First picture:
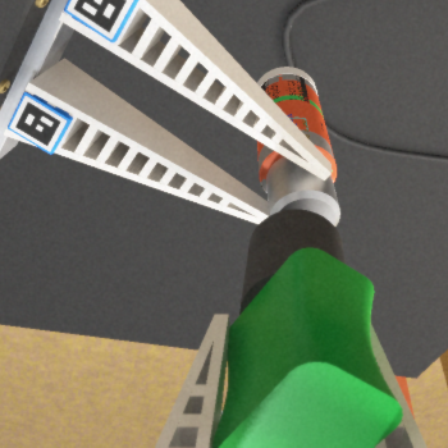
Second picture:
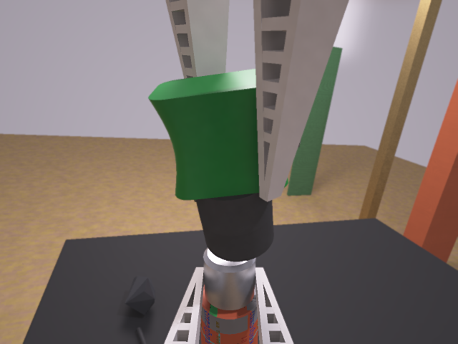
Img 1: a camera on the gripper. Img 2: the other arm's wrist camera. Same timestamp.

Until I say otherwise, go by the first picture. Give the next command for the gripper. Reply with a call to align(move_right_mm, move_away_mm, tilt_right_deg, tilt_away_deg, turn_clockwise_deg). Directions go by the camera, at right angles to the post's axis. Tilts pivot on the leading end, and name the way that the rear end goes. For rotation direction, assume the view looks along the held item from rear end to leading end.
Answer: align(4.8, -1.9, 4, 13, 0)
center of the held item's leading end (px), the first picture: (295, 249)
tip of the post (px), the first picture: (305, 221)
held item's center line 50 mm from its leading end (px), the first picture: (297, 368)
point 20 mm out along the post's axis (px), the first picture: (312, 265)
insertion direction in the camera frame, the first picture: [-0.08, -0.58, 0.81]
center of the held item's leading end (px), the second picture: (239, 235)
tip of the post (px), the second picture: (229, 251)
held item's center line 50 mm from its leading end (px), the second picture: (225, 136)
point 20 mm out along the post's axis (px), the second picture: (229, 214)
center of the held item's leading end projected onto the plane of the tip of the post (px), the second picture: (239, 254)
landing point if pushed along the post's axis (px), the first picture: (292, 226)
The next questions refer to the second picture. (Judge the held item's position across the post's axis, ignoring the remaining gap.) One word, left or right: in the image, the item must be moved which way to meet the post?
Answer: left
